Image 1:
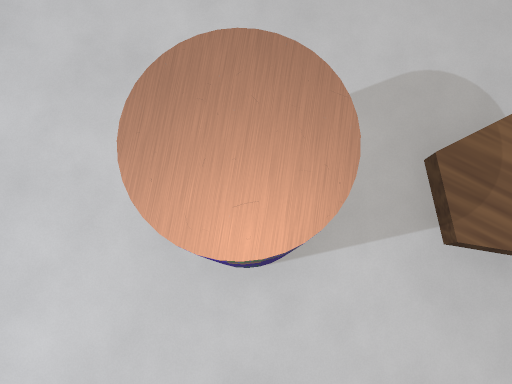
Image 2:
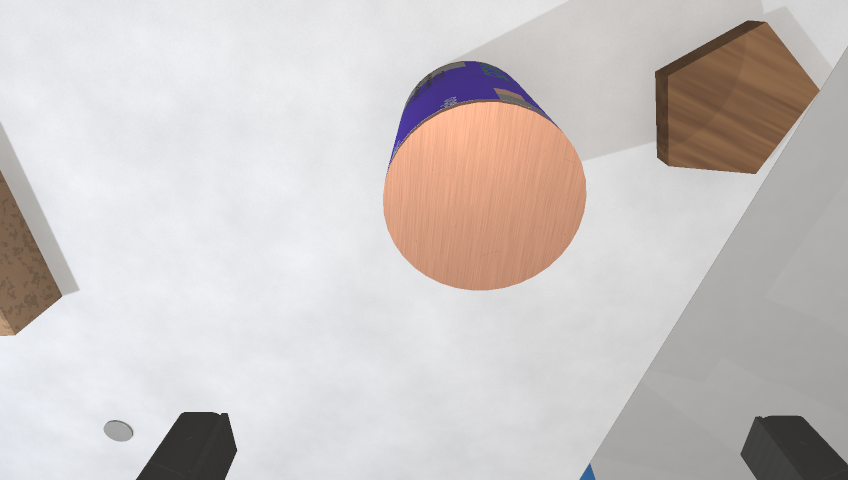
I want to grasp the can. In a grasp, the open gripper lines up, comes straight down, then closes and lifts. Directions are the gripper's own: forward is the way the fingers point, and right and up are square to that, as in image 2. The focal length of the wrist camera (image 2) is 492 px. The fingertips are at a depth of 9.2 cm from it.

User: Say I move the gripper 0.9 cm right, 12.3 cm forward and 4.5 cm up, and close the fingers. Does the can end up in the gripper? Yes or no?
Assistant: No

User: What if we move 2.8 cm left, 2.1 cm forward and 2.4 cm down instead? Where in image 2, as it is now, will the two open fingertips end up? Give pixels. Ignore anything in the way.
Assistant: [170, 435] and [556, 437]
